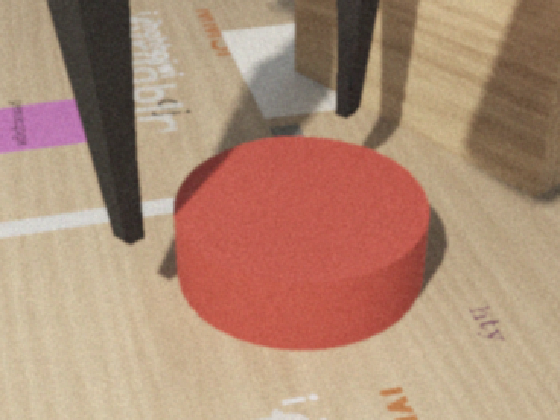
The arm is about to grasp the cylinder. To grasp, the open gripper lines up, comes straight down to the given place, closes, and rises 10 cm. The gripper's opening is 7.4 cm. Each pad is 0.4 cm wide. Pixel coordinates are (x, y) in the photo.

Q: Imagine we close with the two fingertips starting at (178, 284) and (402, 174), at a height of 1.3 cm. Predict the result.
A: It's held firmly, and lifts cleanly.
